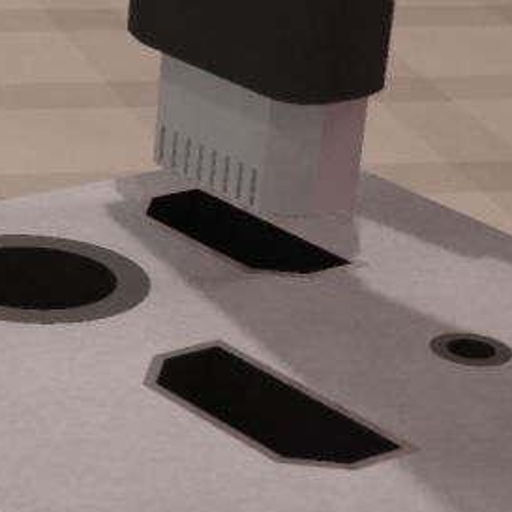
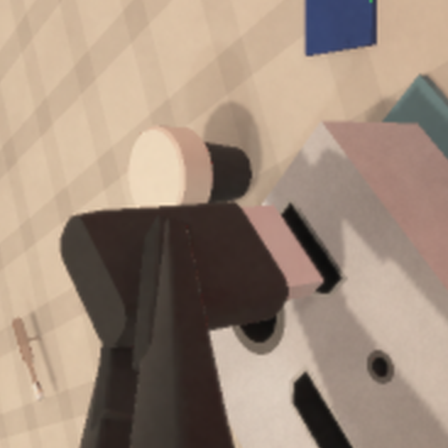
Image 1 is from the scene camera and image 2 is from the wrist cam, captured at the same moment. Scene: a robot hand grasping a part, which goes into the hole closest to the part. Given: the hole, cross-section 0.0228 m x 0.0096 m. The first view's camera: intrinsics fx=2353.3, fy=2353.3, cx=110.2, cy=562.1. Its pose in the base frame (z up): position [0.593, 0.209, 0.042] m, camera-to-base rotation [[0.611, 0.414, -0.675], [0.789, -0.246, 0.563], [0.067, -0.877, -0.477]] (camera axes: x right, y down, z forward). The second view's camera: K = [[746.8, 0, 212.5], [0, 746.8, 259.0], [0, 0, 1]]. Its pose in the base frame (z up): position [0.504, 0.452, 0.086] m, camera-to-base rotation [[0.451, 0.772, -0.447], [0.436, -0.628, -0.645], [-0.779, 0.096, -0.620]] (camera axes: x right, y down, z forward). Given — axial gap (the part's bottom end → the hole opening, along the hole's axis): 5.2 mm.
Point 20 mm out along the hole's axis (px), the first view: [255, 26]
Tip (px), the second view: [288, 254]
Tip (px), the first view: [240, 181]
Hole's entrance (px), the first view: [235, 233]
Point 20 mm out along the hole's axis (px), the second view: [238, 260]
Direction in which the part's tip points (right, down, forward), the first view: [-0.07, 0.88, 0.48]
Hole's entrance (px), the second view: [304, 252]
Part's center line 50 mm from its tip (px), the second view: [93, 279]
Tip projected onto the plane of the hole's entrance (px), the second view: [304, 252]
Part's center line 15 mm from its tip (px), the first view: [255, 24]
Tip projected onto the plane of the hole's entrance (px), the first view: [235, 233]
